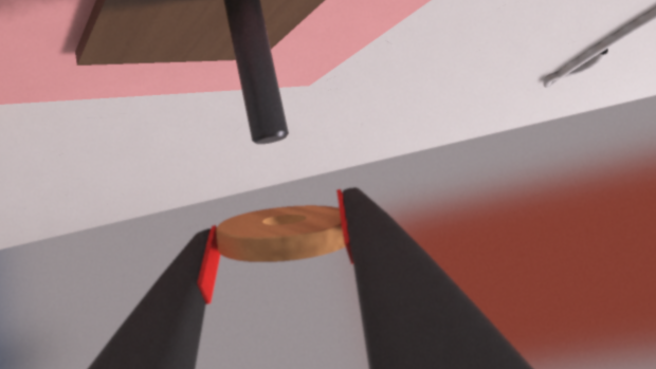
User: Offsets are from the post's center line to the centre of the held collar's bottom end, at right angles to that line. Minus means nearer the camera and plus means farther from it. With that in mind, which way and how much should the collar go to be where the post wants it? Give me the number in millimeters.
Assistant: +7 mm

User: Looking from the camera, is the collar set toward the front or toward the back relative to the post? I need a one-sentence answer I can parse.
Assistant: It is set toward the front.

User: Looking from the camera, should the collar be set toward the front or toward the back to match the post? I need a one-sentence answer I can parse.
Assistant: It should be set toward the back.

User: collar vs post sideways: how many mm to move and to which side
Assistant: 1 mm, right

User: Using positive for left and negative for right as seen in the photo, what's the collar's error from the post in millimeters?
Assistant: +1 mm

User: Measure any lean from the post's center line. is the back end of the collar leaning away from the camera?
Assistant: yes

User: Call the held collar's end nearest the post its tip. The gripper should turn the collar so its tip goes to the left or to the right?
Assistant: So the tip goes to the left.
